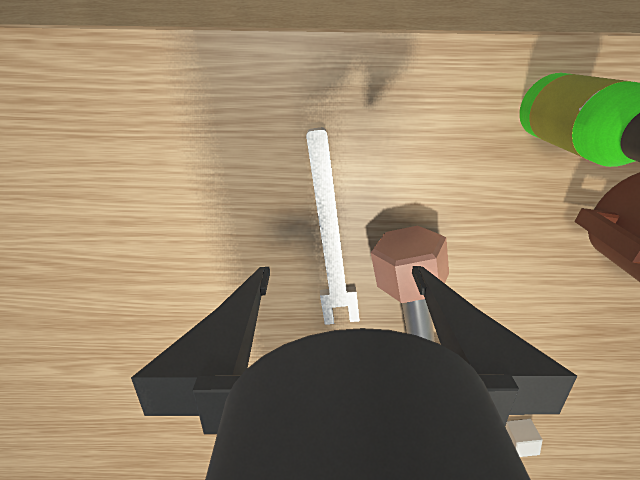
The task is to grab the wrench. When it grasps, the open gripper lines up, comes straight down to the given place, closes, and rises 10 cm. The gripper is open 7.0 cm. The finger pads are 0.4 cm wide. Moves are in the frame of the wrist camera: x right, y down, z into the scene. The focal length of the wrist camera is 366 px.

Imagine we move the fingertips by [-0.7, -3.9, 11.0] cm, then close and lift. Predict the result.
The fingers miss it, and close on air.
